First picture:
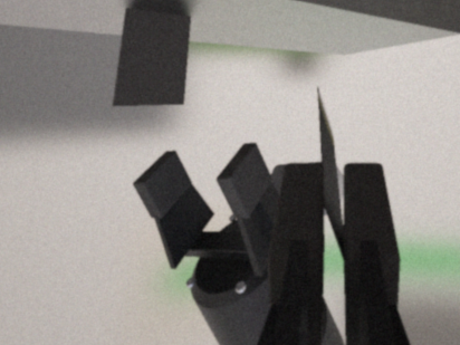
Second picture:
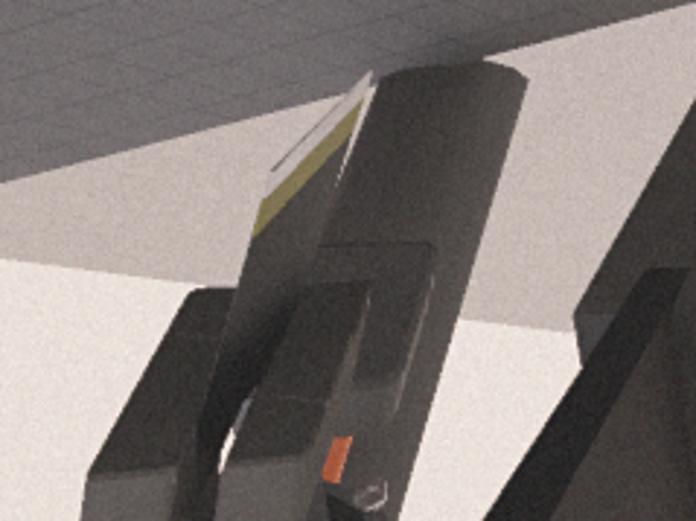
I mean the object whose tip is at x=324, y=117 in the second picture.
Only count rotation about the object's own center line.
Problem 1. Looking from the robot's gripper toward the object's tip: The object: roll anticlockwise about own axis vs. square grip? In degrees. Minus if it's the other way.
16
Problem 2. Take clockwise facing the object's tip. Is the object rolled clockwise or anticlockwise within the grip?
clockwise
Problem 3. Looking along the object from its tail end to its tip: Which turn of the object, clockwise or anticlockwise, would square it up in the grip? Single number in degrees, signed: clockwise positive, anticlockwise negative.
16
